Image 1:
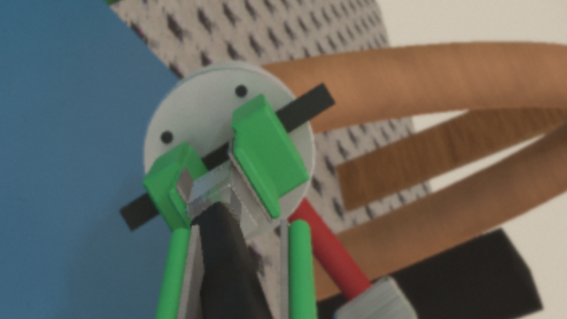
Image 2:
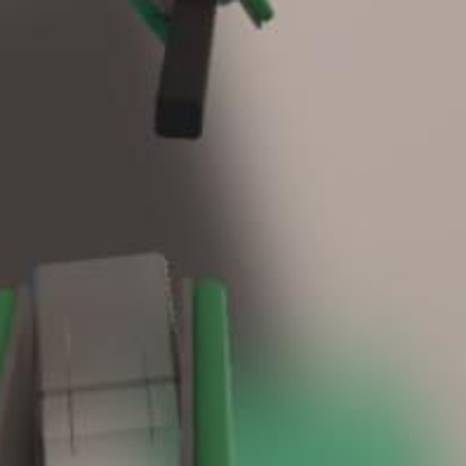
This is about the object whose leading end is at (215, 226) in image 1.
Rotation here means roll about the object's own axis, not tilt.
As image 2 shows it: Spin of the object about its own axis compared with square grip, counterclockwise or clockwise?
clockwise
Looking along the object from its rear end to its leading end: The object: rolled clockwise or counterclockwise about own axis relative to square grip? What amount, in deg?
counterclockwise, 31.8 deg
